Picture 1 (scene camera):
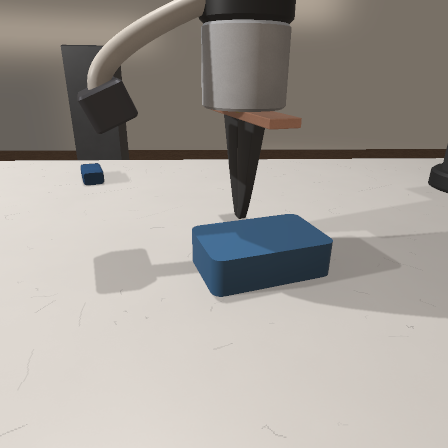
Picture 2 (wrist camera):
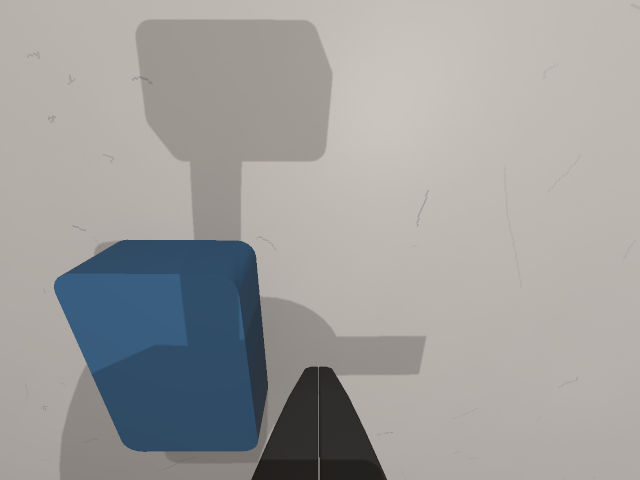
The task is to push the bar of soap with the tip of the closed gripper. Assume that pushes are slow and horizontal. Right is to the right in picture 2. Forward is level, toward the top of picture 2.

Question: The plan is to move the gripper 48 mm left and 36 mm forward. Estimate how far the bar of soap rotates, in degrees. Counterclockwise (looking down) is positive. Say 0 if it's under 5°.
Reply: 33
